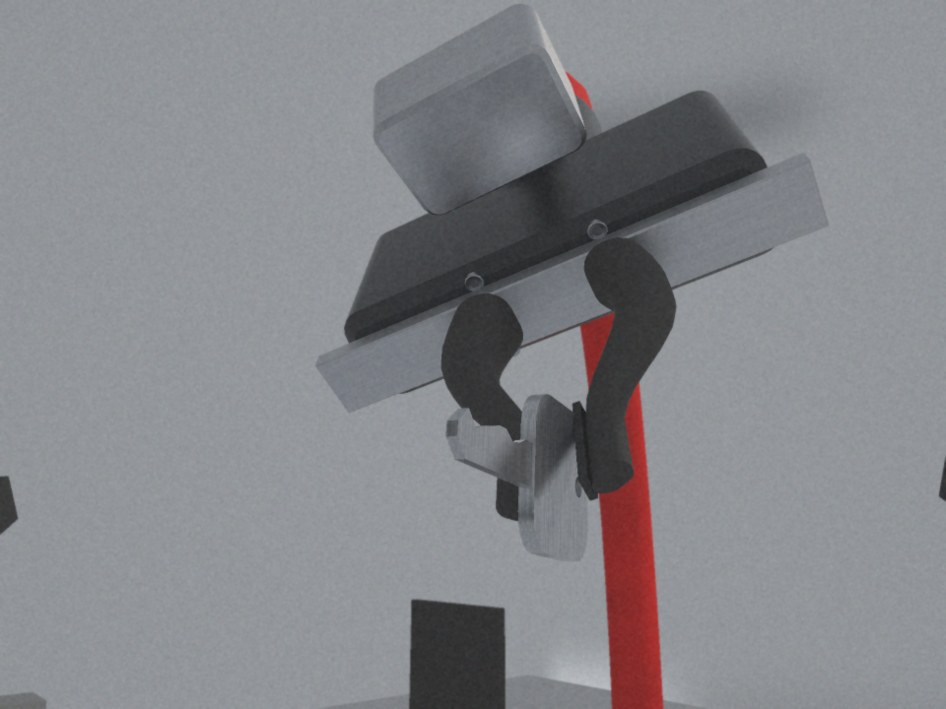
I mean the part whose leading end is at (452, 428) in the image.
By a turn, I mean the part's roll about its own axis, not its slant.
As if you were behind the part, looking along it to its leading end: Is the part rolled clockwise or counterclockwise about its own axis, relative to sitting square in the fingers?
Counterclockwise
